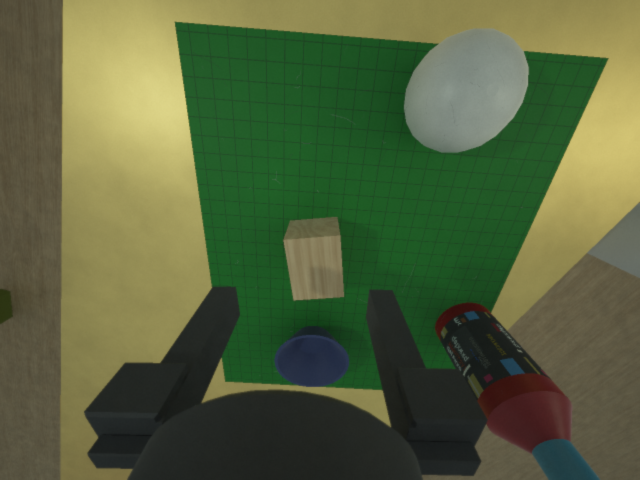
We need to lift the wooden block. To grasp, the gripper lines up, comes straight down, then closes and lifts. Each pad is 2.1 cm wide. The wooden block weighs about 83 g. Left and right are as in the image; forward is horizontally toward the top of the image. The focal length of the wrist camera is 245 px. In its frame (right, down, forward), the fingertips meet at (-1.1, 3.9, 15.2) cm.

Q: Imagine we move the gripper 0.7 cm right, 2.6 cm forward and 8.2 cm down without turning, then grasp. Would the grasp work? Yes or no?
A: No

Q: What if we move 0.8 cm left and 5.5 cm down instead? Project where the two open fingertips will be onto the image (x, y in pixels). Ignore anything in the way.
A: (249, 258) and (346, 259)

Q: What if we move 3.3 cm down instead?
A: (252, 272) and (360, 274)
